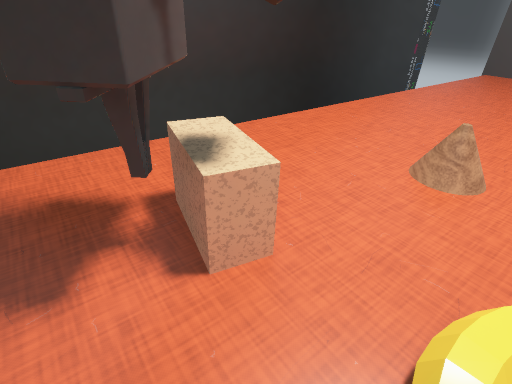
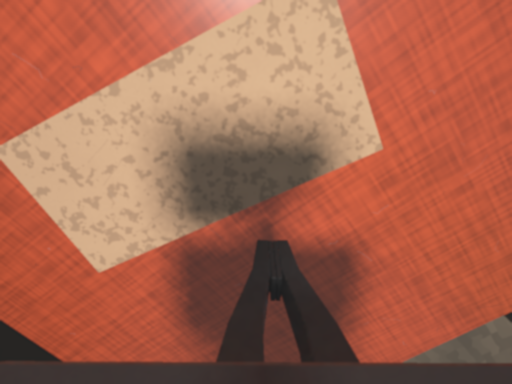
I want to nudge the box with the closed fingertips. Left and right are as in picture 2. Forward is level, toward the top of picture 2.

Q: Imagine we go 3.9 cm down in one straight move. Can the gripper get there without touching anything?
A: Yes
